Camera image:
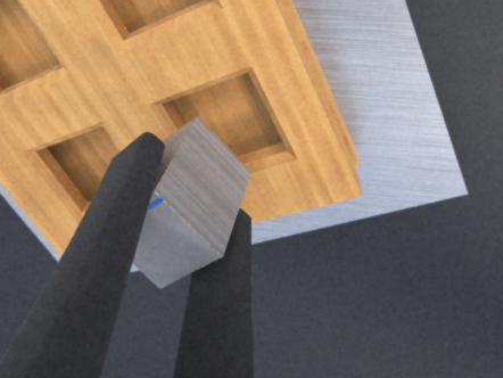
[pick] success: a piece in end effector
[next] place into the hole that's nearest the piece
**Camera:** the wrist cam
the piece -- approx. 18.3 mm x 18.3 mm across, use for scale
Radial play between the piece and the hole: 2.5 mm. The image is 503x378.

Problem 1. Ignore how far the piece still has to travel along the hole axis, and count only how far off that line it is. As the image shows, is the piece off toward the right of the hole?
No
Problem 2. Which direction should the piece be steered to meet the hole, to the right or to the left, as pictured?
It should be steered to the right.
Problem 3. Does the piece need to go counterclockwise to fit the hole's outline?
No
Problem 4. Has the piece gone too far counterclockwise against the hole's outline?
Yes
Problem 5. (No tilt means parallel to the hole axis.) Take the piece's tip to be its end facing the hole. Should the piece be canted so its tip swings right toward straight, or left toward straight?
Left
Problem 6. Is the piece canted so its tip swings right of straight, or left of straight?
Right
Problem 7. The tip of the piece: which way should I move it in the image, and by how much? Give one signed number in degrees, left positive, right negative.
5°
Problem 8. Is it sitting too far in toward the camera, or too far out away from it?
Too far out away from it
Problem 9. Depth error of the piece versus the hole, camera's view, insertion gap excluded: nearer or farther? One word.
farther
